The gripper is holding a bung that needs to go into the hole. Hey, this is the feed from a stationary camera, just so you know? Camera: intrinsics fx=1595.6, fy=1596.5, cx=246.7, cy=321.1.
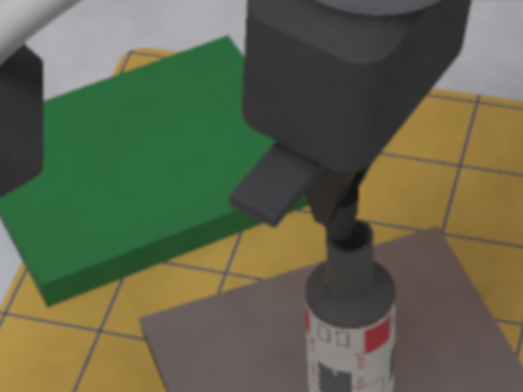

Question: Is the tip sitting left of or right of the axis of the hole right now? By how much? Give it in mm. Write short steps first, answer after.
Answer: Tip at (339, 227), hole at (349, 235)
Gap along the axis ≈ 5.4 mm
Pushed straight in, it lands at (339, 237)
Its miss has a component of 10.3 px left
Scale that way ≈ 2.66 px/mm
Offset = 10.3 / 2.66 = 3.9 mm
So: 3.9 mm left
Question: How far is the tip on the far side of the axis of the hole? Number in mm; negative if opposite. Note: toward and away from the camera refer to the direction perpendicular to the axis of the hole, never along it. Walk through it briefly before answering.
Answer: Tip at (339, 227), hole at (349, 235)
Gap along the axis ≈ 5.4 mm
Pushed straight in, it lands at (339, 237)
Its miss has a component of 1.8 px towards the camera
Scale that way ≈ 1.96 px/mm
Offset = 1.8 / 1.96 = 0.9 mm
So: -0.9
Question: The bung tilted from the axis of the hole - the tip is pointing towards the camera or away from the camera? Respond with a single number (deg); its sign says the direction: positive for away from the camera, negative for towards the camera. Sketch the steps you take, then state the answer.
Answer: If it were straight, the bung would be seen about 43° from end-on
It's seen about 30° from end-on
Its upper end leans 43 - 30 = 13° towards the camera, so its tip points away from the camera
So: 13
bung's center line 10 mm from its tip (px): (339, 213)
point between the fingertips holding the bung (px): (337, 204)
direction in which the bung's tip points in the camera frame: [0.06, 0.45, 0.89]
